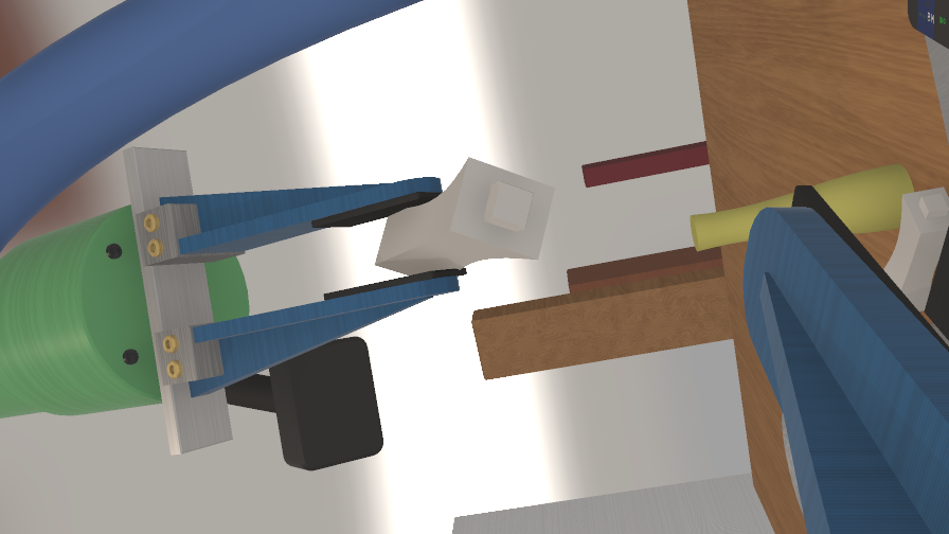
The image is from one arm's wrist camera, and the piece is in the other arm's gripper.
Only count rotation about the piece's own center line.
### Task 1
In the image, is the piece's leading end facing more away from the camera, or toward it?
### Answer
Toward
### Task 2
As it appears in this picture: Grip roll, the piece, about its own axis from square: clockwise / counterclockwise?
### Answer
Clockwise
